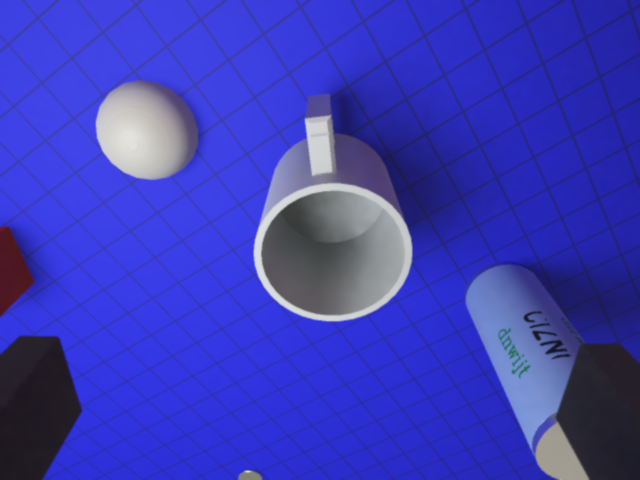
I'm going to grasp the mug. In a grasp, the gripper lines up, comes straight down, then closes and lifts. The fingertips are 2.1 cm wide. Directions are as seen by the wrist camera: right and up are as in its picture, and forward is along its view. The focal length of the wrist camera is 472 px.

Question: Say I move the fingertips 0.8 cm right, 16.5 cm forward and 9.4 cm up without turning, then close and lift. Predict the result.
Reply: It's held firmly, and lifts cleanly.

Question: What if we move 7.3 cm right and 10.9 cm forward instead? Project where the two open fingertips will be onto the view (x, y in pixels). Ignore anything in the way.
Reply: (371, 304) and (604, 307)

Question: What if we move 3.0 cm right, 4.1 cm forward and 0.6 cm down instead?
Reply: (250, 357) and (597, 361)

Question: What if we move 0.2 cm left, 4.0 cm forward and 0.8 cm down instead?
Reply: (139, 365) and (488, 370)

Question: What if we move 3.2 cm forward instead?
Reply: (133, 342) and (504, 347)

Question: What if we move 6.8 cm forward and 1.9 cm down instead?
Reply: (174, 375) and (464, 379)

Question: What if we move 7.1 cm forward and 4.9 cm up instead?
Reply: (176, 180) and (462, 184)

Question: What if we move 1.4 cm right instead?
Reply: (139, 376) and (635, 383)
